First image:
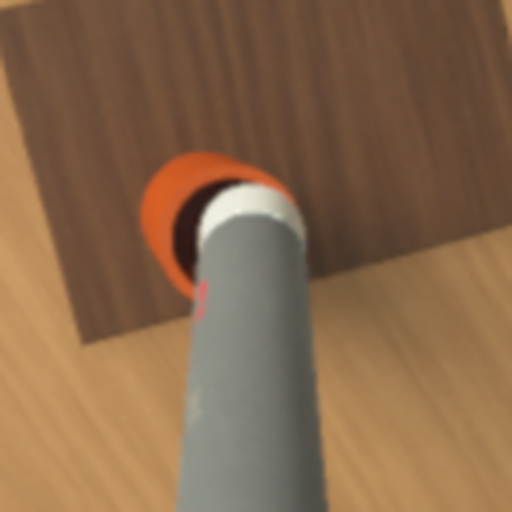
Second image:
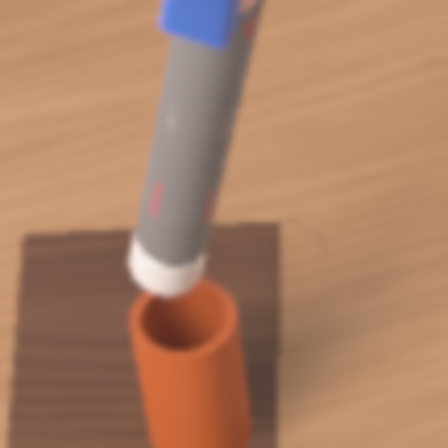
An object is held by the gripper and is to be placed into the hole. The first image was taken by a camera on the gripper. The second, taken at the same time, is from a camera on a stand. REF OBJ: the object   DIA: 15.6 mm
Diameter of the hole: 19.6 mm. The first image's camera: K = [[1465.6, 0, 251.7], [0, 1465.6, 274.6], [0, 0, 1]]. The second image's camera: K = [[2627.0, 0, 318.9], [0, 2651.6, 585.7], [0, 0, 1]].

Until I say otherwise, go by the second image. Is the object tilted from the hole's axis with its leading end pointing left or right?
left
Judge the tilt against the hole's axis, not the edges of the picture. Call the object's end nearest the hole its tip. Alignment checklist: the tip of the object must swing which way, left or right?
right
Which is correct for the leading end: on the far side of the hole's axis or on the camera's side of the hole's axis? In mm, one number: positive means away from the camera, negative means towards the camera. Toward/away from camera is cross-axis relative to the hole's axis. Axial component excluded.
2.2
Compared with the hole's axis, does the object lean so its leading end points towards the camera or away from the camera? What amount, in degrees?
away, 13.4 degrees
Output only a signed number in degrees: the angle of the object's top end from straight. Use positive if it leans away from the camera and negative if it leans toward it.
-13.4
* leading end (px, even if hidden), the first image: [252, 231]
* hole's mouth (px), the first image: [231, 238]
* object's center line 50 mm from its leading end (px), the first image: [252, 381]
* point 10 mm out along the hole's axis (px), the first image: [239, 245]
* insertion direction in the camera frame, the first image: [-0.14, -0.13, 0.98]
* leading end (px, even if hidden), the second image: [166, 265]
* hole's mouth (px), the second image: [183, 317]
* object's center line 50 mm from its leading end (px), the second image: [192, 138]
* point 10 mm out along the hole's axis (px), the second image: [178, 287]
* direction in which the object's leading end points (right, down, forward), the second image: [-0.16, 0.40, 0.90]
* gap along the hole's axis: 15.0 mm
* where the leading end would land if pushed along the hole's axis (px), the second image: [173, 311]
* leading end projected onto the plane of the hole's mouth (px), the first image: [239, 221]
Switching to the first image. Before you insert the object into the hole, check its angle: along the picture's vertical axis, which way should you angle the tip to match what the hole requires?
Down
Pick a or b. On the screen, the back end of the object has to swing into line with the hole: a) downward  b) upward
b
